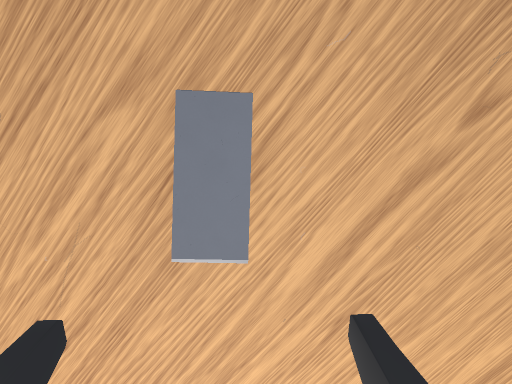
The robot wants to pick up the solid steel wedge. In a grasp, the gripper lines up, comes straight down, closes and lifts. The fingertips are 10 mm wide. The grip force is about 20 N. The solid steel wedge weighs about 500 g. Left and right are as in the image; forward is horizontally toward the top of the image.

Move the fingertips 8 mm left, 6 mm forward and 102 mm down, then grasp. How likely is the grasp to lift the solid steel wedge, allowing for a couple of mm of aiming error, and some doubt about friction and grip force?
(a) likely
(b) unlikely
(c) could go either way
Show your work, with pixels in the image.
Open fingertips: [131, 194] and [284, 193]
Their height above the table: 13 mm
Way in: clear.
The fingers overlap it by 11 mm from their tips.
Width at the pads: 41 mm
Once gripped, the pads press on it head-on.
Weight: about 500 g
Center of mass: [213, 194], 1 mm horizontally from the middle of where it's gripped
The pads can hold that.
Answer: a

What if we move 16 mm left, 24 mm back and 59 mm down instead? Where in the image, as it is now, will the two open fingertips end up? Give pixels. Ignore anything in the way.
[97, 284] and [277, 281]

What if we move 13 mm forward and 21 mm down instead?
[86, 256] and [335, 253]
